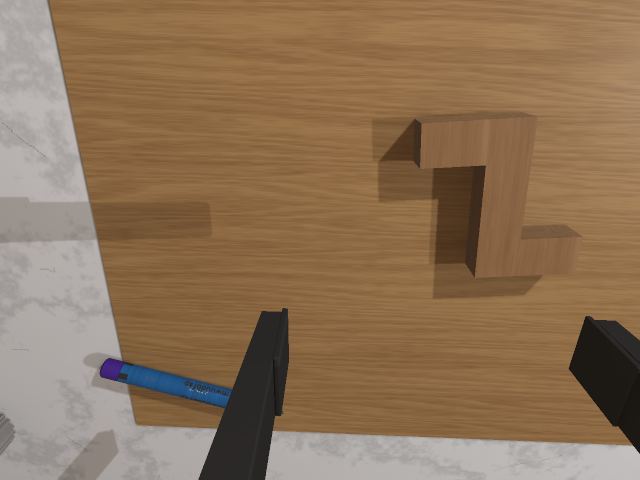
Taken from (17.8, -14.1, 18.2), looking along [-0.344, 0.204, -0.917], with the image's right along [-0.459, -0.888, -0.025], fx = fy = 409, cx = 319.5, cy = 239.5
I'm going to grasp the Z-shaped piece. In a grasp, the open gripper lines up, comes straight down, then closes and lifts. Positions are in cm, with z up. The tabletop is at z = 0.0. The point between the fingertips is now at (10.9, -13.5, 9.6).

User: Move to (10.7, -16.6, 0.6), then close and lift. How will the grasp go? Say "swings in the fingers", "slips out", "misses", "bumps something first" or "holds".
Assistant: holds

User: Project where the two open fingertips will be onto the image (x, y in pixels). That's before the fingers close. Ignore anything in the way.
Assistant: (370, 189) and (536, 192)

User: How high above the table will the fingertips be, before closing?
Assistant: 0.6 cm
